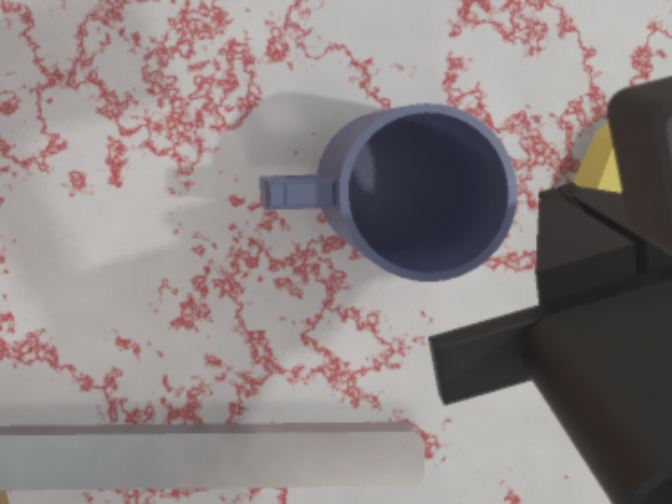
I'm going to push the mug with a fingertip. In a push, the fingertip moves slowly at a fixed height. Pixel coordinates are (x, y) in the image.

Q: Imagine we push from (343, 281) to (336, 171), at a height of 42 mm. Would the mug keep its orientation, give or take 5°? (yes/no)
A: no

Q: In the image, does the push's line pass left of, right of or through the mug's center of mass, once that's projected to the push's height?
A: Left of it

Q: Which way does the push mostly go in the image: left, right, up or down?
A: up
